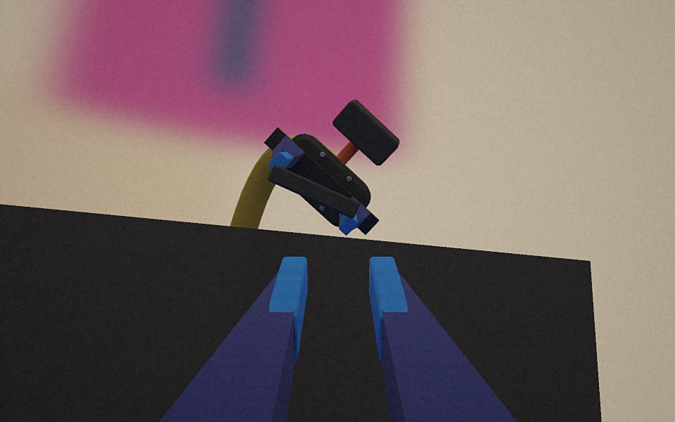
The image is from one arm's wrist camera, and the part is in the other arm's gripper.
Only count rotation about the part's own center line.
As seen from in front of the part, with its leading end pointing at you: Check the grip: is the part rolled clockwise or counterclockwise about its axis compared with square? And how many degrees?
Counterclockwise, 18°

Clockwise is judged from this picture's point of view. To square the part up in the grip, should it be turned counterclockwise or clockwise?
Clockwise

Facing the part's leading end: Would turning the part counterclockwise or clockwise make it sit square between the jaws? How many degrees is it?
Clockwise, 18°

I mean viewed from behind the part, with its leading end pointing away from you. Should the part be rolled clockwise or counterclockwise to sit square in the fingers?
Counterclockwise
